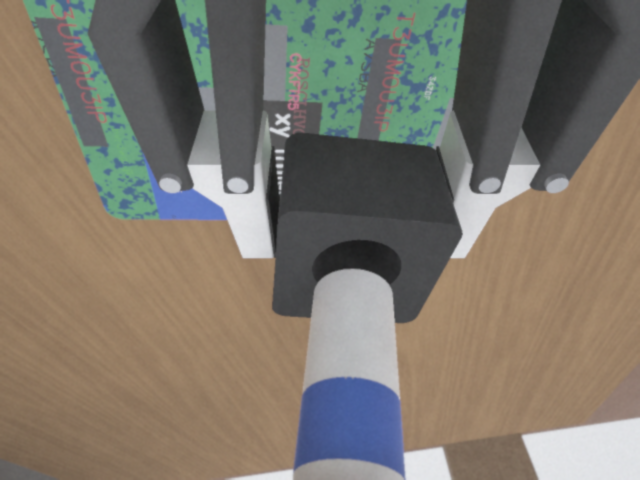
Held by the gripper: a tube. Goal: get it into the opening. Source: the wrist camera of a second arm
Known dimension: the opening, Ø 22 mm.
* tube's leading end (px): (353, 293)
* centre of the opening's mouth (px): (356, 269)
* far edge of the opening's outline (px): (358, 295)
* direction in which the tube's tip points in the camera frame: [0.08, -0.66, 0.75]
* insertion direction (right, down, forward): [-0.01, -0.74, 0.67]
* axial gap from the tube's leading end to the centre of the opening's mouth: 5 mm
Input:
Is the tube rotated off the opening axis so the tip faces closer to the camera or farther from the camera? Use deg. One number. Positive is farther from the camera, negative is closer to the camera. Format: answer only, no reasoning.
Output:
7
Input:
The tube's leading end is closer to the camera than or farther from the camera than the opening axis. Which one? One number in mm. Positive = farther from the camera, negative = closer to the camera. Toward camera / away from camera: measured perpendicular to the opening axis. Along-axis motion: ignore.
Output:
3
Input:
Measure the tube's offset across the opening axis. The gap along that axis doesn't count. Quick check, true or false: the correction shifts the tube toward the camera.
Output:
True
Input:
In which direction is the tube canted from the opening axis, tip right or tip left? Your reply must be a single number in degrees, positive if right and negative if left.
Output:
4
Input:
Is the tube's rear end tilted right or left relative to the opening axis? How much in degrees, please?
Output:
4° left
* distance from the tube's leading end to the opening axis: 3 mm
